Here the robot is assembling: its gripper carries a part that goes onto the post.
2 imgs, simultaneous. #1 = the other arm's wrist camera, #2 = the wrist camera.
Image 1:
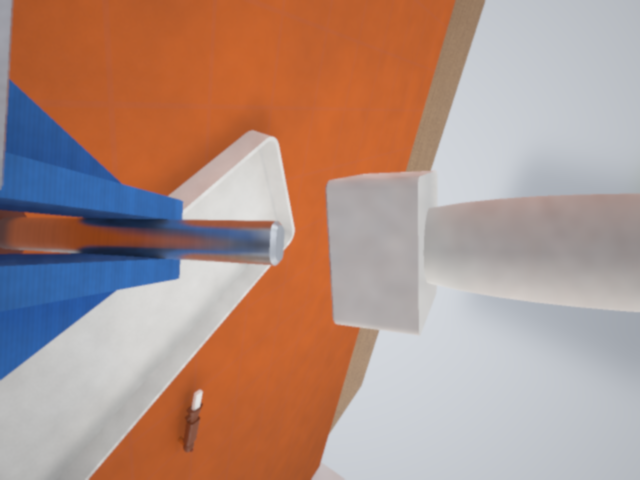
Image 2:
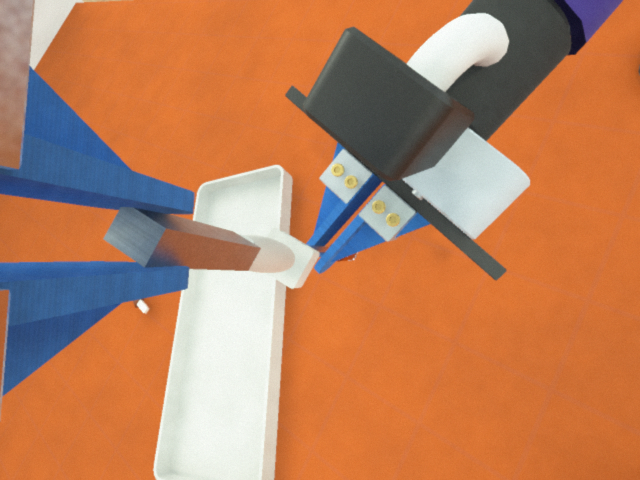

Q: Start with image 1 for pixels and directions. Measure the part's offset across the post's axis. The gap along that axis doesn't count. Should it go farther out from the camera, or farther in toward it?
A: Farther in toward the camera, 4 mm.

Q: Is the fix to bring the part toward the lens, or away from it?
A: Toward the lens, 4 mm.

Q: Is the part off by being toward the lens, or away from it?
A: Away from the lens, 4 mm.

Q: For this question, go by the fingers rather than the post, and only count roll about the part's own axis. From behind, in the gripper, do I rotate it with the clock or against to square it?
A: against

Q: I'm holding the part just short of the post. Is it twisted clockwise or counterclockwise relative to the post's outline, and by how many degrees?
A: Counterclockwise, 16 degrees.

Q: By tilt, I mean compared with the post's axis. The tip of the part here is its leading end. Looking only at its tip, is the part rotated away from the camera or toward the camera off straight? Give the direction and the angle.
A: Away from the camera, 4°

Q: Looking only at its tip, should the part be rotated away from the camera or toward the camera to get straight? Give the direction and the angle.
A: Toward the camera, 4°
